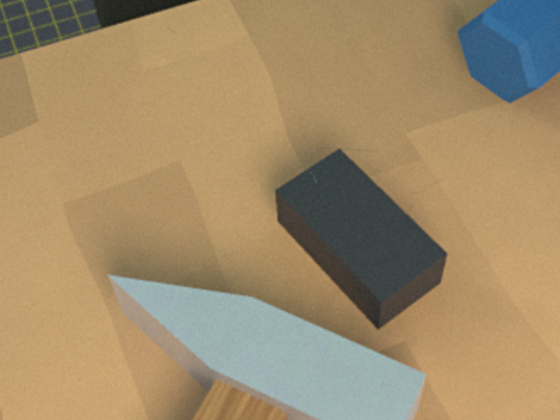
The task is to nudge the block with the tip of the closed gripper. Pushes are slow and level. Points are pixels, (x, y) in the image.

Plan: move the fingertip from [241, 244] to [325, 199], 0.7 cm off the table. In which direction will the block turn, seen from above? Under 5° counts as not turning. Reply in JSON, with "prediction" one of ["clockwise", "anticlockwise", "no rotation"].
{"prediction": "clockwise"}
